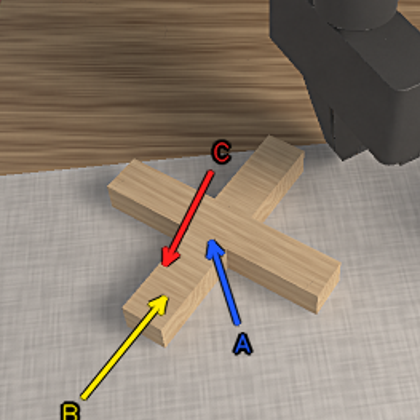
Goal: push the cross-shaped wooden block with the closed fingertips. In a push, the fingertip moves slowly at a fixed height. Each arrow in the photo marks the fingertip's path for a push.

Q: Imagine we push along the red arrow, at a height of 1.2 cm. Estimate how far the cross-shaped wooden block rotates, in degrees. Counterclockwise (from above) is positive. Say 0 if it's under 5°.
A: 34
